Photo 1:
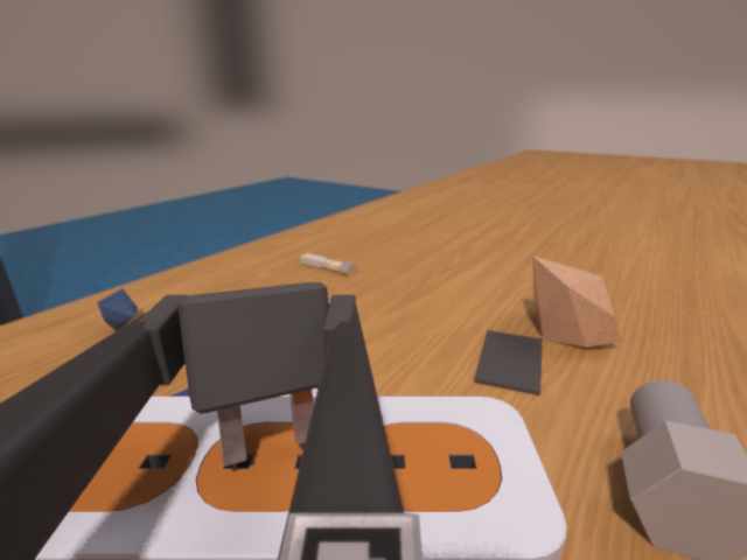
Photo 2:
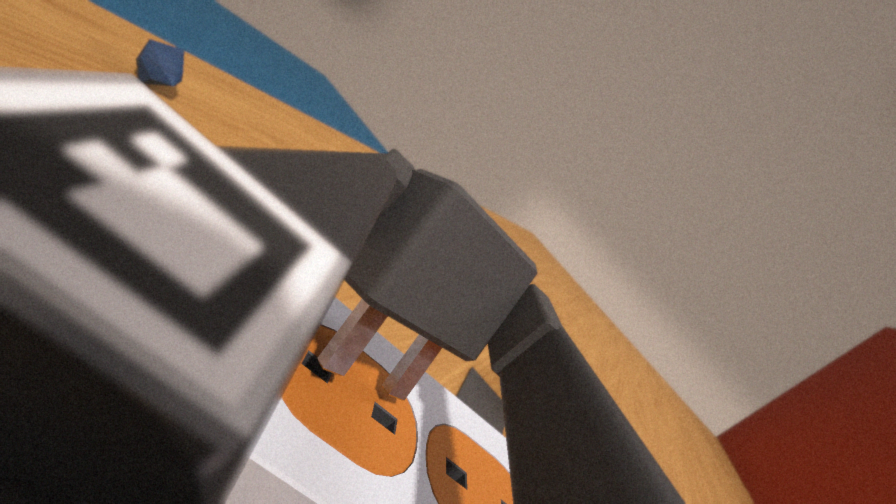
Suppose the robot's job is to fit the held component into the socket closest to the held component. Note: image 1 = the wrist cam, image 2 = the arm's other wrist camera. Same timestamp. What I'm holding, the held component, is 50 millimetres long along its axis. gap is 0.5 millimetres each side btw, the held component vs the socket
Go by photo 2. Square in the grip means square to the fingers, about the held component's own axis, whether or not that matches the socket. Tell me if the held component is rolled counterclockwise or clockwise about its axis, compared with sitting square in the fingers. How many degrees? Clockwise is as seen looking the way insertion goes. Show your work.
Across its tip, its midline runs from (319, 364) to (399, 397)
Square in the fingers, that would run from (314, 352) to (408, 410)
So it's rolled about 27° counterclockwise
Final answer: 27 deg counterclockwise
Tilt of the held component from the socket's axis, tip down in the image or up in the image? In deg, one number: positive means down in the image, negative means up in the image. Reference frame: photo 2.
12
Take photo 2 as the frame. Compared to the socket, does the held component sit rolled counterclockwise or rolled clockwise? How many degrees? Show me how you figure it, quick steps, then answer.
Across its tip, its midline runs from (319, 364) to (399, 397)
Matched to the socket, that would run from (314, 351) to (408, 411)
So it's rolled about 28° counterclockwise
Final answer: 28 deg counterclockwise
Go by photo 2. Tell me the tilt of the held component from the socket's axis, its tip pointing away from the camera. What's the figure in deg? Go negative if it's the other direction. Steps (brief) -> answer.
If it were straight, the held component would be seen about 57° from end-on
It's seen about 75° from end-on
Its back end leans 75 - 57 = 18° away from the camera, so its tip points towards the camera
Final answer: -18
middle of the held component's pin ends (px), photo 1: (271, 451)
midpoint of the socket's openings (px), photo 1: (273, 461)
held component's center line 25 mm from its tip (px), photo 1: (262, 371)
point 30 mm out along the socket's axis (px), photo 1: (263, 382)
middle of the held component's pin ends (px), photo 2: (362, 382)
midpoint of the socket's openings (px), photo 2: (352, 392)
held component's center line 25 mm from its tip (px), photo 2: (422, 300)
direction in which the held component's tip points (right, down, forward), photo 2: [-0.59, 0.80, -0.07]
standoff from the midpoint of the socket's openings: 4.3 mm
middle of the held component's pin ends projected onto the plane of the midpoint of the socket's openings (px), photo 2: (351, 392)
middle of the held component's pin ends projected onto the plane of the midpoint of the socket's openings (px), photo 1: (273, 461)
